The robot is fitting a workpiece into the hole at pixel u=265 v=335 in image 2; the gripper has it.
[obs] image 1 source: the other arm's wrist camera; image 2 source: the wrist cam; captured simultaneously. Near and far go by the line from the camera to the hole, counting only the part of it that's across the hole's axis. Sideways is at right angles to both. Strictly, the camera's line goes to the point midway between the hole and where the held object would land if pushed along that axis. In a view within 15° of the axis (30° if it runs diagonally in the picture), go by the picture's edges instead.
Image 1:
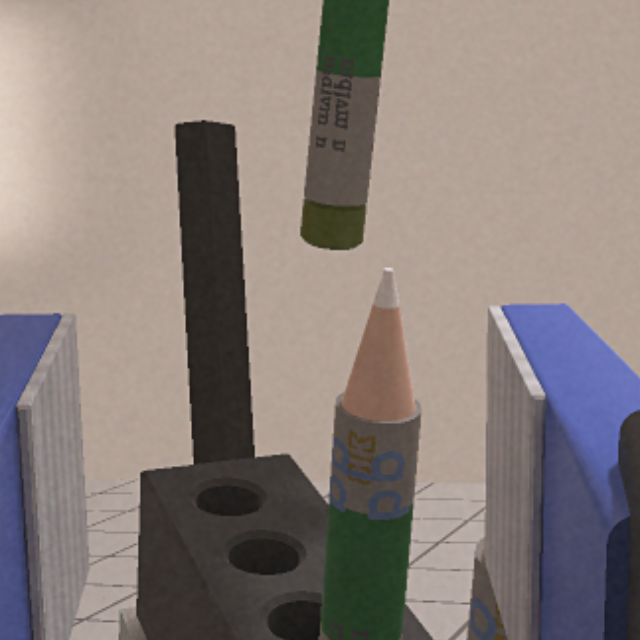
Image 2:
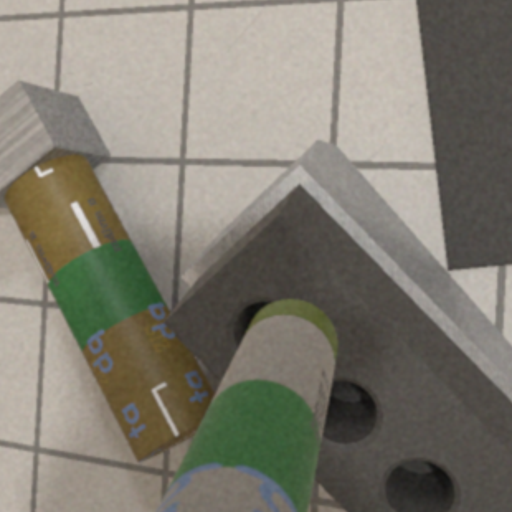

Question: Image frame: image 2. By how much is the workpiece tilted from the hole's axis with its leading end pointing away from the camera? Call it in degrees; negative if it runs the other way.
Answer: 3
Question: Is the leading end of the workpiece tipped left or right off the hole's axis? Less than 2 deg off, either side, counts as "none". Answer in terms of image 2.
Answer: none
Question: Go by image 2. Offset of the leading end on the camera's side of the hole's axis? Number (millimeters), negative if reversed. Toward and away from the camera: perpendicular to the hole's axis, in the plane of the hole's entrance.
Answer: 19.9
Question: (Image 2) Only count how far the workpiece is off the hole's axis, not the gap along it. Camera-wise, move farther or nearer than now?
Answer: Farther
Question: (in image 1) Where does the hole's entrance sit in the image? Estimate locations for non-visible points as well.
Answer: (228, 496)
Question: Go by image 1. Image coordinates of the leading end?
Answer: (331, 242)
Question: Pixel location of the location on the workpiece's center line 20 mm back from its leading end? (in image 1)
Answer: (341, 142)
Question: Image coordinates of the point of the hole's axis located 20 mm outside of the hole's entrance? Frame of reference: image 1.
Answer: (233, 402)
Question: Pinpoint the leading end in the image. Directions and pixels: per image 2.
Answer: (292, 340)
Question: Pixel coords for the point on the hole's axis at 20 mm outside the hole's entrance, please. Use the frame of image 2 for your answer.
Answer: (248, 373)
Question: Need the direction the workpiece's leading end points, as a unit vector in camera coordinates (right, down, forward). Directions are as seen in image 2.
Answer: [0.22, -0.17, 0.96]
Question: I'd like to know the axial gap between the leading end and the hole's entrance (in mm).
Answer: 49.8
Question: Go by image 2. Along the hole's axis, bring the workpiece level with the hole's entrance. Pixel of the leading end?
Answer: (325, 252)
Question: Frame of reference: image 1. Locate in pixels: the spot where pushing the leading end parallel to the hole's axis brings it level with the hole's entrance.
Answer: (315, 474)
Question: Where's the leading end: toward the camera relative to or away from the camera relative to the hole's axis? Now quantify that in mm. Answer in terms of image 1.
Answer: 11.1 mm away
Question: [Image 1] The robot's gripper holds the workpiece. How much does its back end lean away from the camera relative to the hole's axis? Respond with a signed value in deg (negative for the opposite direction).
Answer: 1
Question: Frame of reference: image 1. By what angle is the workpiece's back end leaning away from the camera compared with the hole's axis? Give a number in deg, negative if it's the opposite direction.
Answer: 1
